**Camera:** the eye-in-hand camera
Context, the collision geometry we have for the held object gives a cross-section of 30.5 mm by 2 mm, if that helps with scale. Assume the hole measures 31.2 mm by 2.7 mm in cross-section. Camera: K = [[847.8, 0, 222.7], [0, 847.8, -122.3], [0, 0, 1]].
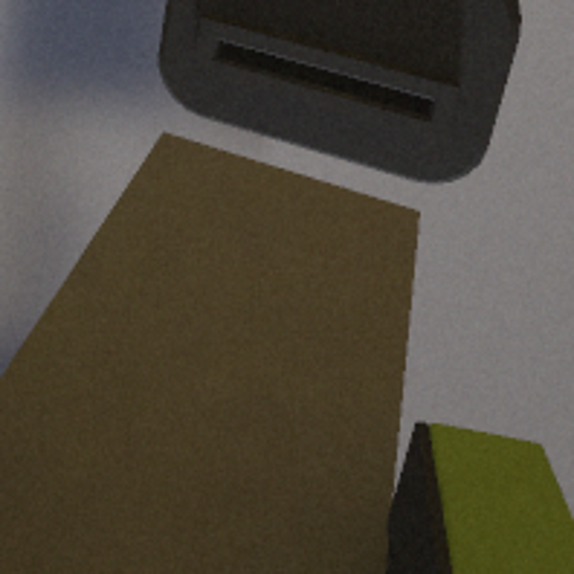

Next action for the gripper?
It's lined up and straight, so slide it straight in.

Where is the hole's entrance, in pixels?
(320, 79)

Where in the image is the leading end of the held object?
(286, 176)

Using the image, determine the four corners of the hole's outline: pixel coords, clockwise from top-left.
(218, 41), (432, 101), (427, 118), (215, 57)

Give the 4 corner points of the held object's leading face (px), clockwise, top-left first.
(163, 130), (420, 210), (416, 225), (161, 145)

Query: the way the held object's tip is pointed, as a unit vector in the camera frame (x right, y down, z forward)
[0.27, -0.23, 0.93]

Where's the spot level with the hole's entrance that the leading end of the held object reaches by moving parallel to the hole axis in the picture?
(321, 79)
